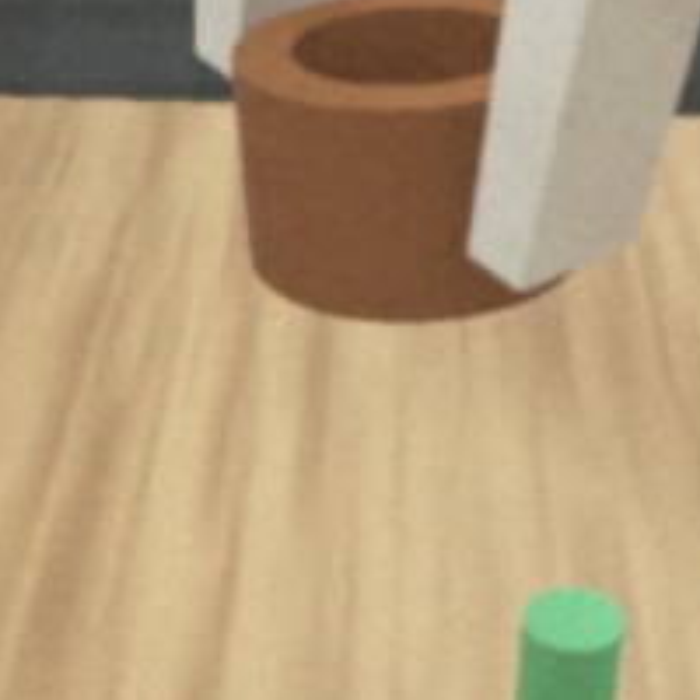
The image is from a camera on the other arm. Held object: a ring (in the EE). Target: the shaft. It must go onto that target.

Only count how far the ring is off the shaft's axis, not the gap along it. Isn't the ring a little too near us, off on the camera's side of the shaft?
No
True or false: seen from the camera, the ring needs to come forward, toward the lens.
True
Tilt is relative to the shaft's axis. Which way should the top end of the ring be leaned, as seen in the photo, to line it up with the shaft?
Right
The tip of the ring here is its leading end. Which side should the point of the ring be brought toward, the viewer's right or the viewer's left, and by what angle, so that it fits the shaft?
The viewer's left, 4°
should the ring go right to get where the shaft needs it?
yes
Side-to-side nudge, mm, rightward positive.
13.0 mm
